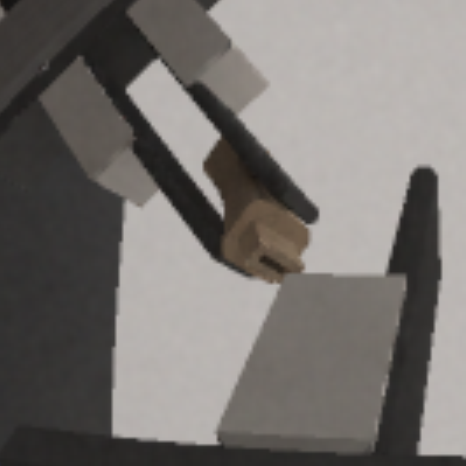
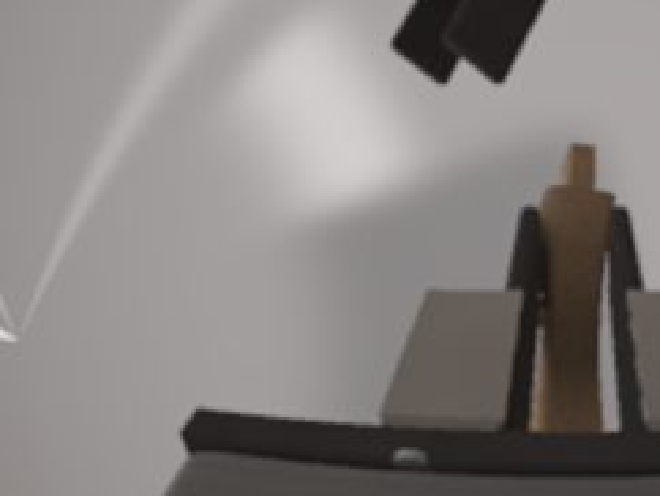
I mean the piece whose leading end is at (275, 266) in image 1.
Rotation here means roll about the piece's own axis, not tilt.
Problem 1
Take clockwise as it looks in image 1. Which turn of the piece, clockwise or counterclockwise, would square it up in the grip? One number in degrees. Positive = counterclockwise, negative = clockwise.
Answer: -12

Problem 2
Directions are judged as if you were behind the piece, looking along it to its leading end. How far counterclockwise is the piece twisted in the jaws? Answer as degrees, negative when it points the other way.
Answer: -12

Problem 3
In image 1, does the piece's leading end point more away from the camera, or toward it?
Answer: Toward
